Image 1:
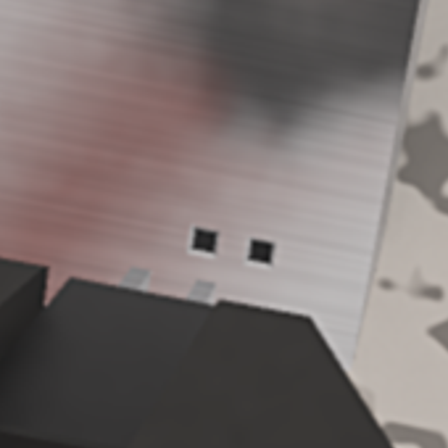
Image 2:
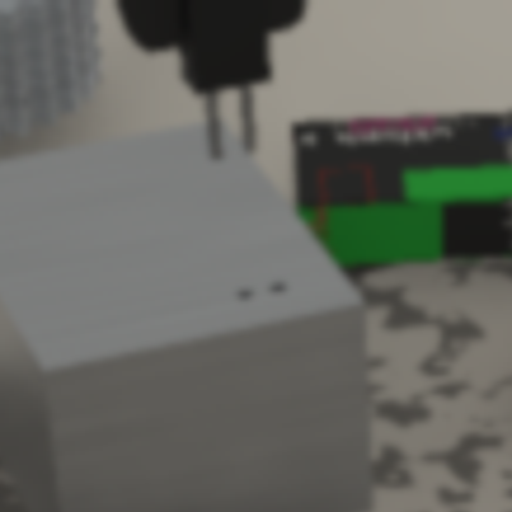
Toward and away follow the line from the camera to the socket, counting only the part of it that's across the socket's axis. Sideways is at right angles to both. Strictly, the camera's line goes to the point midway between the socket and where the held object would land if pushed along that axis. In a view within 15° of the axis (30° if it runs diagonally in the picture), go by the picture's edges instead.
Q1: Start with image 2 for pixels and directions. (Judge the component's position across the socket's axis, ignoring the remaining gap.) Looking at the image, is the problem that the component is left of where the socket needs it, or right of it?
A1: It's left of it.

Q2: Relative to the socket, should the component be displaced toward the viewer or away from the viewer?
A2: Toward the viewer

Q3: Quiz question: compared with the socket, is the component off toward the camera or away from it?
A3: Away from it

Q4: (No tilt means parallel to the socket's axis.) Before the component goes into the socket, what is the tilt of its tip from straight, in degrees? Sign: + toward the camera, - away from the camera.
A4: +2°
